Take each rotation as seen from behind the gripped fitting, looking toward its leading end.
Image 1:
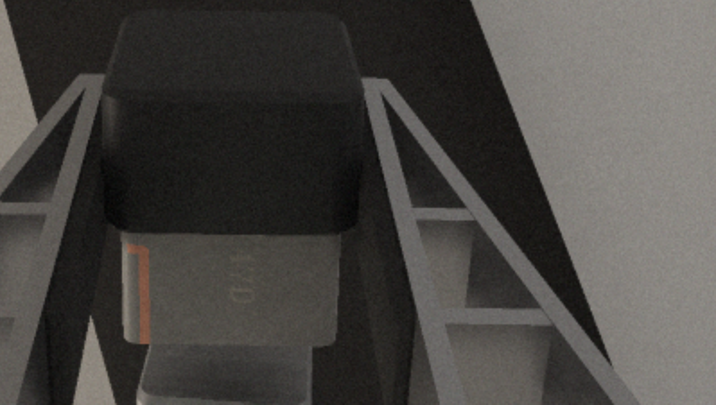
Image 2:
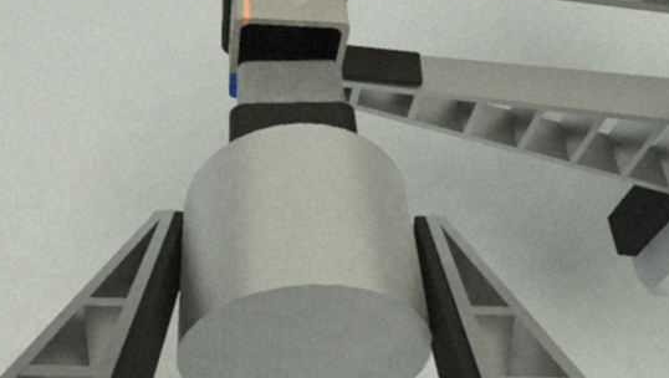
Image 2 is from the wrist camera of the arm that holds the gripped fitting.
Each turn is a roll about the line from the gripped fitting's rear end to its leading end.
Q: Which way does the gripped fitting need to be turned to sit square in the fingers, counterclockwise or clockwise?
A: counterclockwise
